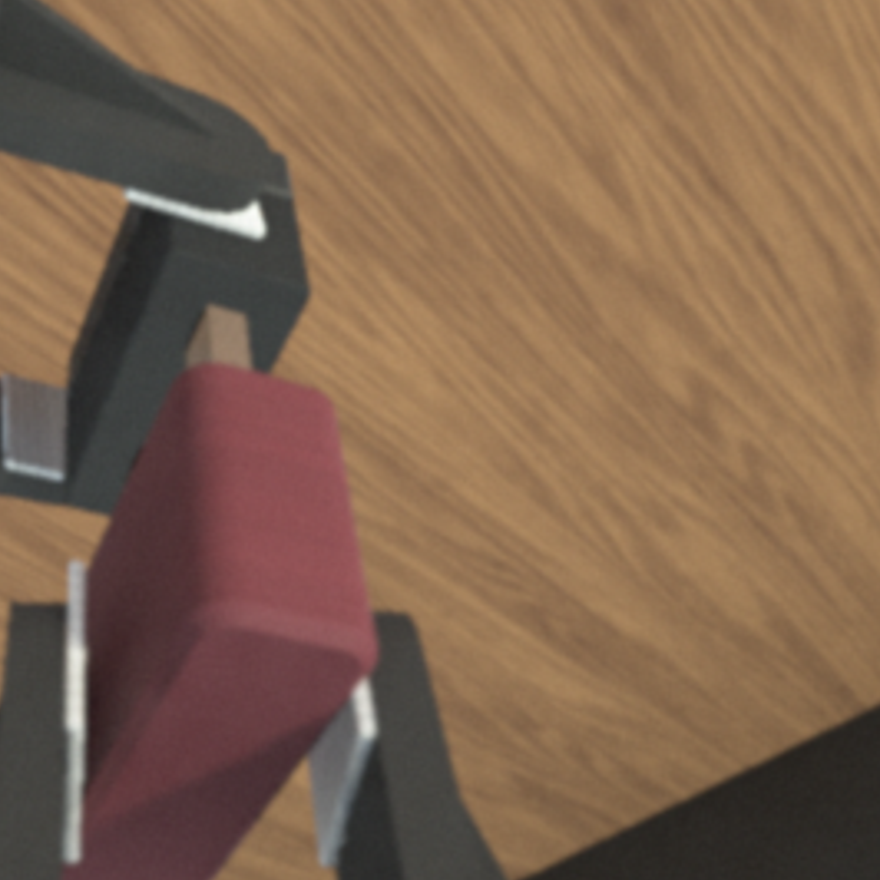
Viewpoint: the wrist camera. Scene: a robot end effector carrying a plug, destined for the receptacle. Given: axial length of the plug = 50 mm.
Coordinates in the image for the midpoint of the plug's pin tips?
[177, 409]
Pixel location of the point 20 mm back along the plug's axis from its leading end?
[184, 537]
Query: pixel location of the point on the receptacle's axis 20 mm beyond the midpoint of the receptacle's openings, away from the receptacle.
[184, 517]
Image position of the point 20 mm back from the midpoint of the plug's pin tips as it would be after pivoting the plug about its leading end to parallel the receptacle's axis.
[185, 537]
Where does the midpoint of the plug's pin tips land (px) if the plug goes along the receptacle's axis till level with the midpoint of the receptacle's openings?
[172, 318]
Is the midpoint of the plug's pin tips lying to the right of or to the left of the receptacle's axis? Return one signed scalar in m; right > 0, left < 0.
0.0000
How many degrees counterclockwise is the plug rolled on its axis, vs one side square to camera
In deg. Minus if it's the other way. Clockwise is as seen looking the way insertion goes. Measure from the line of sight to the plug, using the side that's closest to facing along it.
-22.7
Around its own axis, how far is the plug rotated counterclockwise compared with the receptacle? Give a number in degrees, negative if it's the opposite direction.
0.0
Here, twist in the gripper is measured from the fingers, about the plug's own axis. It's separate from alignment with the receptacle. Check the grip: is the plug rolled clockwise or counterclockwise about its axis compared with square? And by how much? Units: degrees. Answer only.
16.1° clockwise
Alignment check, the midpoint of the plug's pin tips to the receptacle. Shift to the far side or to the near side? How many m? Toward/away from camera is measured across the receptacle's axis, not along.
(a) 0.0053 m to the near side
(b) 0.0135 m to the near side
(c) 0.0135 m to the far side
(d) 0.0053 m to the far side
c
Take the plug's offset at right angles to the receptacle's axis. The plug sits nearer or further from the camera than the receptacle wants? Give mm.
Nearer, 13.5 mm.
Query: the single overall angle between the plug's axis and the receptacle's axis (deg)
0.3
